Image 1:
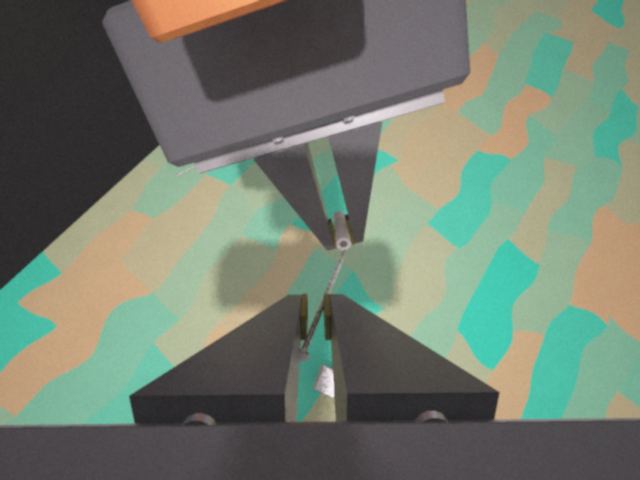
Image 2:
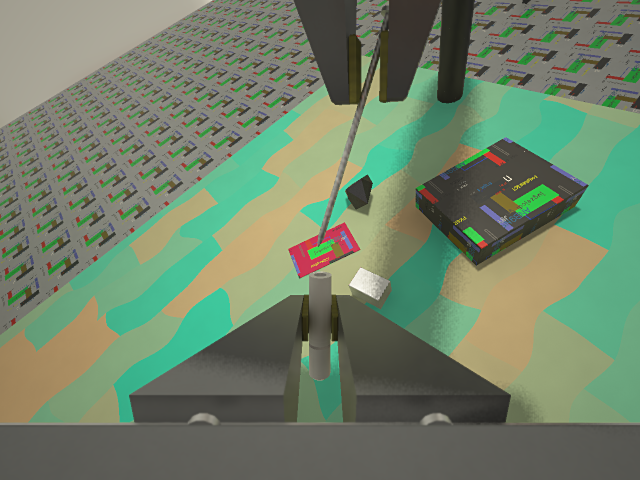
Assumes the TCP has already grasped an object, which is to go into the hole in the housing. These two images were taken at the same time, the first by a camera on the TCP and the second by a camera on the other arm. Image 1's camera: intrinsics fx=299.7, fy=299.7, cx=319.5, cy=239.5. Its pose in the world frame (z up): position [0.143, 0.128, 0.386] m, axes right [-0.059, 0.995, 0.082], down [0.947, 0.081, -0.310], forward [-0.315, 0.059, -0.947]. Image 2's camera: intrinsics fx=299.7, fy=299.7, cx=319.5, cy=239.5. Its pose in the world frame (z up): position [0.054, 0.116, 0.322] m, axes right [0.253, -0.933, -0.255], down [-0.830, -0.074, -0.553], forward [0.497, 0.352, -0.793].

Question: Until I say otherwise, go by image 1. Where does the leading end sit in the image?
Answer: (345, 248)

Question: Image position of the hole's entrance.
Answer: (343, 244)

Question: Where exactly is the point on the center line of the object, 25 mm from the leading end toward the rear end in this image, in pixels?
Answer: (334, 277)

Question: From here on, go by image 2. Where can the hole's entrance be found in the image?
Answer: (320, 274)

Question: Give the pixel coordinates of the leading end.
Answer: (318, 246)

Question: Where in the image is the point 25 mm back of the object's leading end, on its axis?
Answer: (341, 170)

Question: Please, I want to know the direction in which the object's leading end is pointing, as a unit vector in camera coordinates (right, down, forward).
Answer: [-0.28, 0.93, 0.25]

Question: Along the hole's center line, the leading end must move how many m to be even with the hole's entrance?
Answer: 0.010 m

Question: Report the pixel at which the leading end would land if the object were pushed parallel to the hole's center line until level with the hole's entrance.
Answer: (317, 277)

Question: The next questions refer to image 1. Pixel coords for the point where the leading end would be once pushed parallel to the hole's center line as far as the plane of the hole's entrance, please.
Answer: (343, 239)

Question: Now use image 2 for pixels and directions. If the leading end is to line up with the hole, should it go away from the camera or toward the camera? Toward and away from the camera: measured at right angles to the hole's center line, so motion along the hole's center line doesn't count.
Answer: away

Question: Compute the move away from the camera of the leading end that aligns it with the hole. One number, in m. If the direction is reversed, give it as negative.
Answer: 0.003

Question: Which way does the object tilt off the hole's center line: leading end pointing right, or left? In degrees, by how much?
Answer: 16 degrees left

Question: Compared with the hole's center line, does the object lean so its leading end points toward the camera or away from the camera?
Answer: away

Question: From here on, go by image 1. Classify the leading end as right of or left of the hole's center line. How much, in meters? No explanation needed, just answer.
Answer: 0.001 m right
